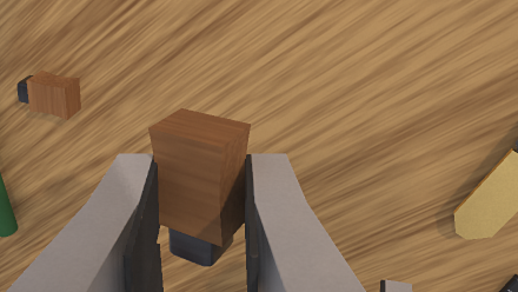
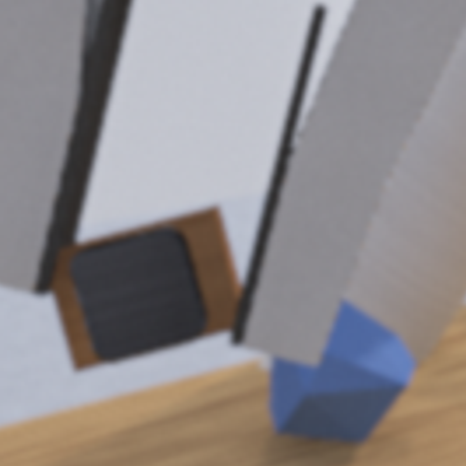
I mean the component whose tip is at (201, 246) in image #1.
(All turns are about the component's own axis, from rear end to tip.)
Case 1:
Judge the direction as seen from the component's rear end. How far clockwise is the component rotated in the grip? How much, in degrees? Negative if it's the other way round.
29
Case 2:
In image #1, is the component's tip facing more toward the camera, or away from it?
away
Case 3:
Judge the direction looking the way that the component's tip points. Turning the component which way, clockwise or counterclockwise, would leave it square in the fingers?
counterclockwise
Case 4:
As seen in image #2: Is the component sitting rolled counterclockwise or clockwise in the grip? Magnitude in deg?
29° counterclockwise
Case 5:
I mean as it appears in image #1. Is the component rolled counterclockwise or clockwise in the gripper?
clockwise
